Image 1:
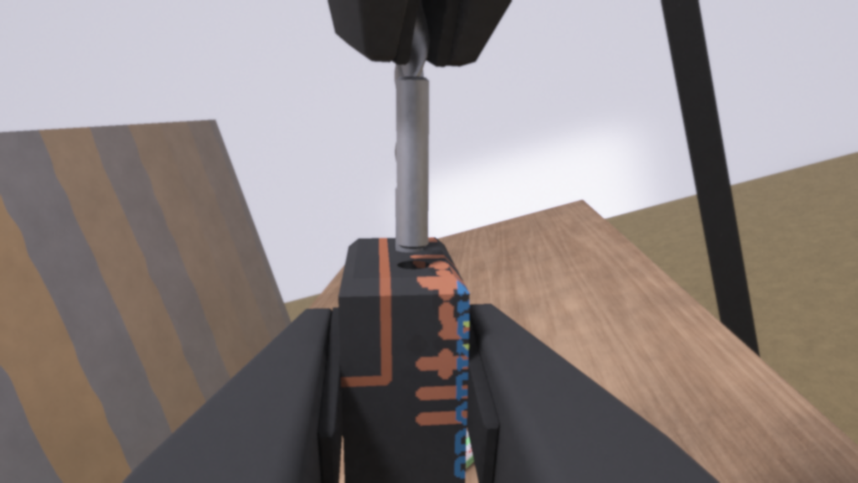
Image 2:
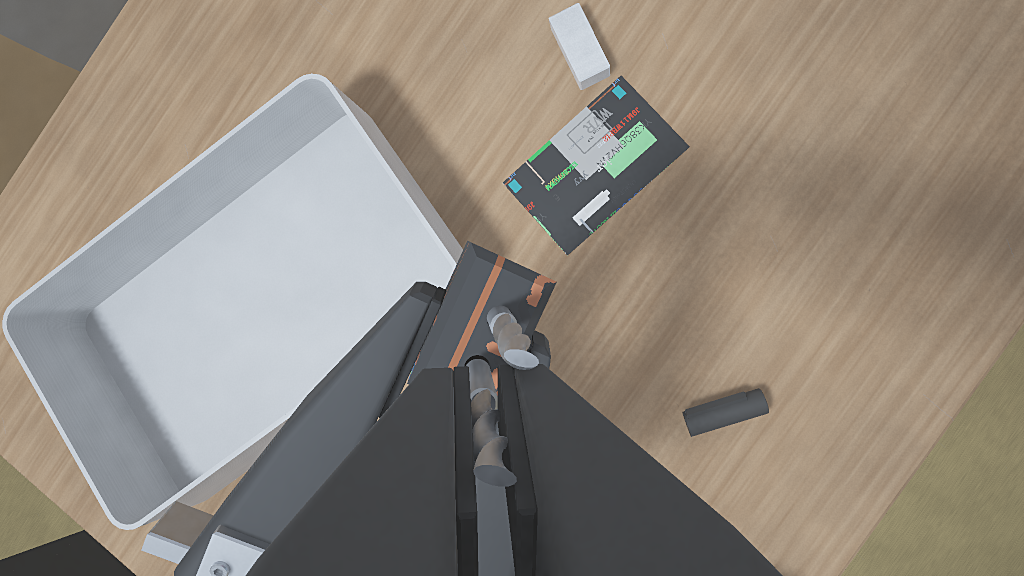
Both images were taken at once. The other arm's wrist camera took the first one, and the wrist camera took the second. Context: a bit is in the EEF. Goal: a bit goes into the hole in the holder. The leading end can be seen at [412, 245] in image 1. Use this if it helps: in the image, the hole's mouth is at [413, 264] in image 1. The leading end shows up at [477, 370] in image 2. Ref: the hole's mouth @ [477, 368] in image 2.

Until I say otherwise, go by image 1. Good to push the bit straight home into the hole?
Yes. It's lined up and straight, so push it straight in.
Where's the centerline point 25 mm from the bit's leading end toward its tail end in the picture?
[412, 88]
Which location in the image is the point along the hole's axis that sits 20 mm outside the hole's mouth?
[413, 142]
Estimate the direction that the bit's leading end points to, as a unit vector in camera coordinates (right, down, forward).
[-0.01, 0.97, 0.23]
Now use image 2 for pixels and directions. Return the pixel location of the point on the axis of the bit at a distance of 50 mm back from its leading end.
[490, 449]
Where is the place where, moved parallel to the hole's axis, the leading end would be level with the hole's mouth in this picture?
[476, 367]
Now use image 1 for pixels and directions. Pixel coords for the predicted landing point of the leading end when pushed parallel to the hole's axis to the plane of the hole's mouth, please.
[412, 264]
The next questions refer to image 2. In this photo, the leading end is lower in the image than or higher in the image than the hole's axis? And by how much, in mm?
Higher, 0.1 mm
